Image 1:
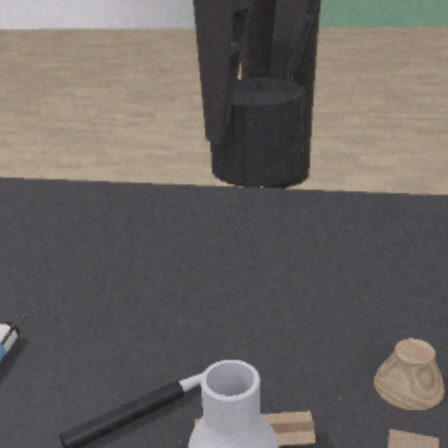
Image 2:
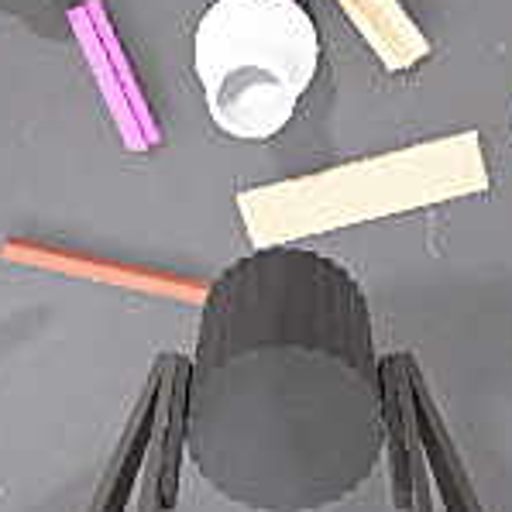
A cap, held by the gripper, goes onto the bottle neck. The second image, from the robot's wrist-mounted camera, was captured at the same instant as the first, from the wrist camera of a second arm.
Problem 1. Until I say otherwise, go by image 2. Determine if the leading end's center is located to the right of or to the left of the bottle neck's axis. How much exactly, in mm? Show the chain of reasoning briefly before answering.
Leading end at [285, 321], bottle neck at [250, 98]
Gap along the axis ≈ 85.3 mm
Pushed straight on, it lands at [285, 122]
Its miss has a component of 35.6 px right
Scale that way ≈ 3.7 px/mm
Offset = 35.6 / 3.7 = 9.6 mm
Answer: right, 9.6 mm

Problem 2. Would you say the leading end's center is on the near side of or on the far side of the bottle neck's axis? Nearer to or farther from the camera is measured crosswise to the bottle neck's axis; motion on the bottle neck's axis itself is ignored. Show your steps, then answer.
Image 2: leading end at [285, 321], bottle neck at [250, 98]
Image 1: leading end at [256, 168], bottle neck at [230, 378]
Let g be the gap along the axis, d the offset away from image 2's camera, and s the offset to the right in image 2
s ≈ 9.6 mm
In image 2 it looks 36.5 mm out along the axis: 0.36 g + 0.93 d - 0.06 s = 36.5
In image 1 it looks 64.8 mm out along the axis: 0.73 g - 0.42 d + 0.54 s = 64.8
Solving: g = 85.5 mm, d = 6.8 mm
Answer: far side
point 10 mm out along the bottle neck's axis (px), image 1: [229, 359]
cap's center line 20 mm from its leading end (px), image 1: [255, 104]
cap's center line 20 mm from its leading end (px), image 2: [285, 409]
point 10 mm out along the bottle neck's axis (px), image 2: [249, 112]
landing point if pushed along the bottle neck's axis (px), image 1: [257, 371]
